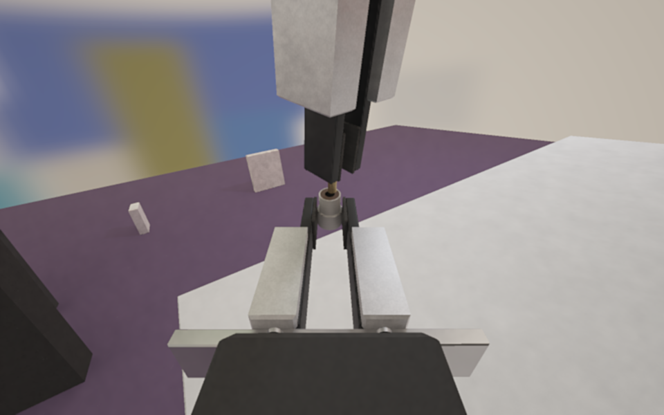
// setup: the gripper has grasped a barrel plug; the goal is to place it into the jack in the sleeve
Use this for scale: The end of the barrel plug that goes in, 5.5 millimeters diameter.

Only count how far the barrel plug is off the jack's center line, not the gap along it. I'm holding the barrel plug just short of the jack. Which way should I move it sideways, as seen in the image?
Left.
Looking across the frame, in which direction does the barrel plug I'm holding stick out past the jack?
To the right.
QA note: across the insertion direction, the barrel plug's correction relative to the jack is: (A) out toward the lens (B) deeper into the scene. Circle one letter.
A
